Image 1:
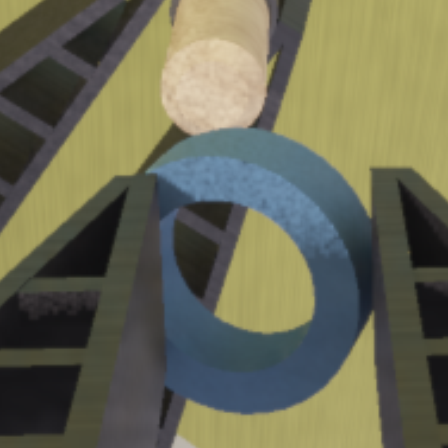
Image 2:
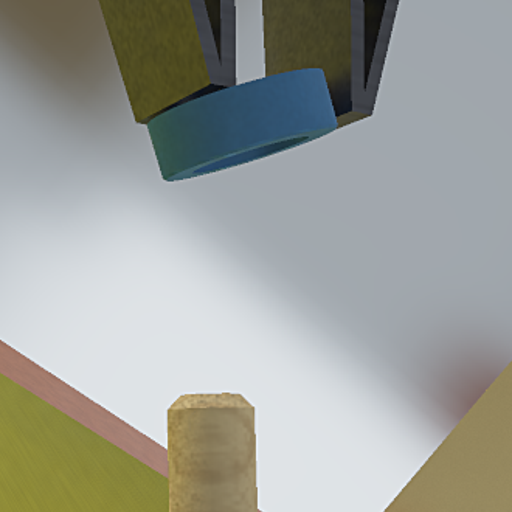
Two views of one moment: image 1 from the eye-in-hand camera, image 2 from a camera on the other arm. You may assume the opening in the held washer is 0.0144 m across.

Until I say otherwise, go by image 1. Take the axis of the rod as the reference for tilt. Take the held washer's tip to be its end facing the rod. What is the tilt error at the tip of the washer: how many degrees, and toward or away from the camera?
2° toward the camera
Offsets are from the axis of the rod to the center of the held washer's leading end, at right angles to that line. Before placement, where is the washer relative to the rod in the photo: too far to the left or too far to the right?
It's too far to the right.
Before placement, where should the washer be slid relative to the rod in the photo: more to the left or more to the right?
It should be slid more to the left.
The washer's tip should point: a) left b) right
a
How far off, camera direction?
2.5 mm too far from the camera.
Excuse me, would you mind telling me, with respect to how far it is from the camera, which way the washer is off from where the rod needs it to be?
Too far from the camera
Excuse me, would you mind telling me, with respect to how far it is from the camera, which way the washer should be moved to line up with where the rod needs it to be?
Nearer the camera
